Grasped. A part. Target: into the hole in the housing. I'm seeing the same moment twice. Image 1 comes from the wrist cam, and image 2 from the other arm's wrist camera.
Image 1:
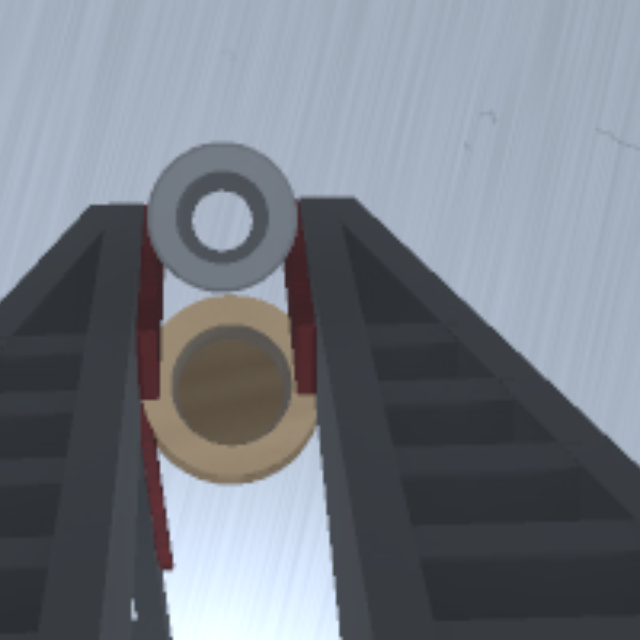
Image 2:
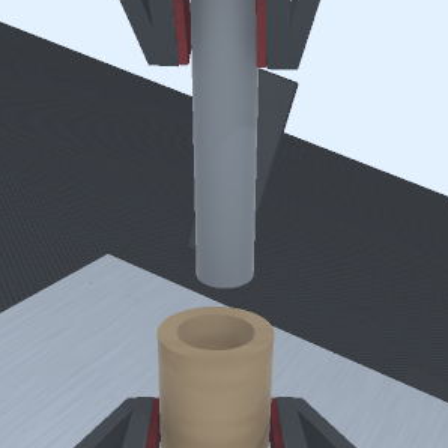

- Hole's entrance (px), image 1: [231, 384]
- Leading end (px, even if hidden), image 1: [222, 220]
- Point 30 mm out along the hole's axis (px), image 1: [232, 373]
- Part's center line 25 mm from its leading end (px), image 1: [222, 219]
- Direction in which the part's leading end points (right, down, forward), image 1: [0.02, -0.03, 1.00]
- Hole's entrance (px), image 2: [215, 331]
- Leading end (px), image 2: [225, 273]
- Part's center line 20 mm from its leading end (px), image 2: [225, 151]
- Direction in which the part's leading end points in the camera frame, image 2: [0.01, 0.77, 0.64]
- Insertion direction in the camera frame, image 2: [-0.01, 0.84, 0.55]
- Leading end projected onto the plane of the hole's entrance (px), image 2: [224, 288]
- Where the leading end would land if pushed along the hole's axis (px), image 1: [222, 224]
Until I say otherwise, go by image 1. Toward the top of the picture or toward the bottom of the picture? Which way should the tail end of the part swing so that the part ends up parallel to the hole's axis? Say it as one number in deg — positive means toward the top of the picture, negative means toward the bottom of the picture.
+7
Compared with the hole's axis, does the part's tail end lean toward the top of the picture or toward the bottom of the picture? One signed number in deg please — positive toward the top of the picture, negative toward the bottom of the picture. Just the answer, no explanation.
-7
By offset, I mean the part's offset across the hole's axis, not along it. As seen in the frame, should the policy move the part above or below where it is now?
Below
